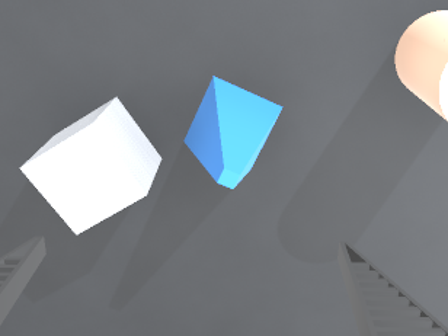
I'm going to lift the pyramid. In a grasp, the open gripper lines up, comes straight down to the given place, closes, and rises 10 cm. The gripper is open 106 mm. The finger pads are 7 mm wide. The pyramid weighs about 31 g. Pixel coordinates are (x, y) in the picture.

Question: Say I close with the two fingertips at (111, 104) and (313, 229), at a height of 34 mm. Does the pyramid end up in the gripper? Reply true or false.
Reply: true
